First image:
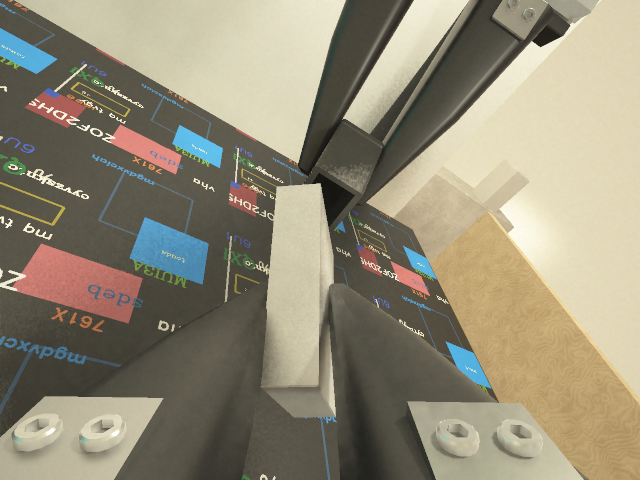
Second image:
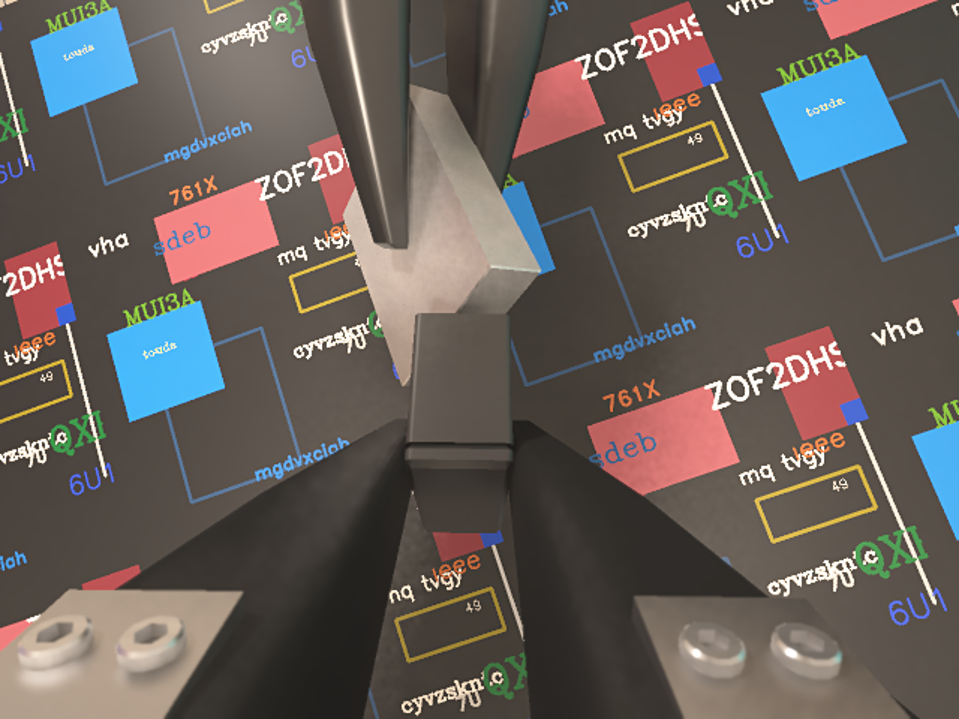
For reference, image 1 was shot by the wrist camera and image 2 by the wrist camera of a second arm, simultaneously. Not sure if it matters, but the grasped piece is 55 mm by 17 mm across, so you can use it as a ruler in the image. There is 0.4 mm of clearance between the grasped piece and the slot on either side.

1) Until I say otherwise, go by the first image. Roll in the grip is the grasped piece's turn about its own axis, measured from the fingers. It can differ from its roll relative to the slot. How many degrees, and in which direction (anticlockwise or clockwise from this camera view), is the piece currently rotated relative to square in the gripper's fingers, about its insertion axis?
8°, anticlockwise

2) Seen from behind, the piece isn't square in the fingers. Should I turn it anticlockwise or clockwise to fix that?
clockwise
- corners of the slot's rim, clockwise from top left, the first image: (318, 172), (355, 195), (305, 255), (276, 238)
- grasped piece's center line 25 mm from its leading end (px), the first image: (307, 275)
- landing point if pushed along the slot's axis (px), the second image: (465, 361)

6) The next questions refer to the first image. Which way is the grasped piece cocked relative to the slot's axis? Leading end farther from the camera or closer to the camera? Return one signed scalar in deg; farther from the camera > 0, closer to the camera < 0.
-1
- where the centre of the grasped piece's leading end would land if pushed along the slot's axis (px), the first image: (316, 211)
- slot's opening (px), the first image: (311, 219)

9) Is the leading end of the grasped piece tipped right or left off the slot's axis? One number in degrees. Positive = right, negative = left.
-21

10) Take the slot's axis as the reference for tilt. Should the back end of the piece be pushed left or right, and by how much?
Left, 21°
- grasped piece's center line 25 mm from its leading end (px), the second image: (438, 267)

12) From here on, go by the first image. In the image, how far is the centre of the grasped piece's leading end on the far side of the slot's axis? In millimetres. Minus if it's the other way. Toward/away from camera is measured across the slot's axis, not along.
-6.7
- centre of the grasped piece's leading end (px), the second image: (466, 333)
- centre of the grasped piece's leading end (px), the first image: (308, 224)
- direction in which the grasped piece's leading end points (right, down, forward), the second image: [0.35, 0.82, -0.45]
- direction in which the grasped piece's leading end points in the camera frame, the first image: [0.01, -0.84, 0.54]

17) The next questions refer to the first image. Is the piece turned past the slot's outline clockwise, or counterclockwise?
counterclockwise

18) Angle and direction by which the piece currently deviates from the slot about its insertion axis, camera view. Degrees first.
30° counterclockwise
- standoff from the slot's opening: 9.2 mm
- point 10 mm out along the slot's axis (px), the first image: (303, 234)
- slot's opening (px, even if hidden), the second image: (464, 373)

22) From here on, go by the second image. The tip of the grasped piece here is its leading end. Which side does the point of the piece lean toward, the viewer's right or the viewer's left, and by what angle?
The viewer's right, 21°

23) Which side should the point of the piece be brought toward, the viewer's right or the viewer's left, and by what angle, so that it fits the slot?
The viewer's left, 21°

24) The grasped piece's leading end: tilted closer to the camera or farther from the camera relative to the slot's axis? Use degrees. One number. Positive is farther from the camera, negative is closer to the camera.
0

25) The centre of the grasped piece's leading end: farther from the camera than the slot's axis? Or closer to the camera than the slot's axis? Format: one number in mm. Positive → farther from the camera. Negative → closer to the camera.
-6.6

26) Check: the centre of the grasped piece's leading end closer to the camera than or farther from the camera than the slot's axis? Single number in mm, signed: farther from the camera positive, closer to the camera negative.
-6.6
